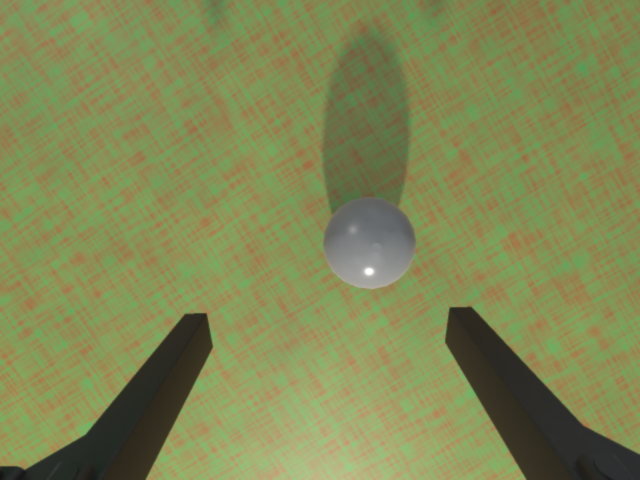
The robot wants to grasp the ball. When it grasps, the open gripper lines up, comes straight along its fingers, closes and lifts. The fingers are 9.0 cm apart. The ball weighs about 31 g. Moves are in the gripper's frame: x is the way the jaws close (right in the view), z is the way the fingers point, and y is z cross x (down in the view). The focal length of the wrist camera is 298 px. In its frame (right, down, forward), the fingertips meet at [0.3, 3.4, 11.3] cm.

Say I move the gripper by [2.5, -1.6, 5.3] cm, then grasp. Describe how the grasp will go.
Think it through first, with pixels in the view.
Open fingertips: [287, 242] and [458, 237]
Their height above the table: 1.8 cm
Way in: clear.
The fingers overlap it by 2.8 cm from their tips.
Width at the pads: 4.6 cm
Once gripped, the pads press on it head-on.
Weight: about 31 g
Center of mass: [368, 242]
The pads can hold that.
Answer: It's held firmly, and lifts cleanly.

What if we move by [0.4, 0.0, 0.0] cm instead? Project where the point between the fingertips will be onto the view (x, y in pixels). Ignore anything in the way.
[338, 328]

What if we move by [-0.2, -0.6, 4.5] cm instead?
[322, 265]

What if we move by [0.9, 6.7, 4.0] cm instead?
[344, 381]

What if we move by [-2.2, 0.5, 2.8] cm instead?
[280, 302]
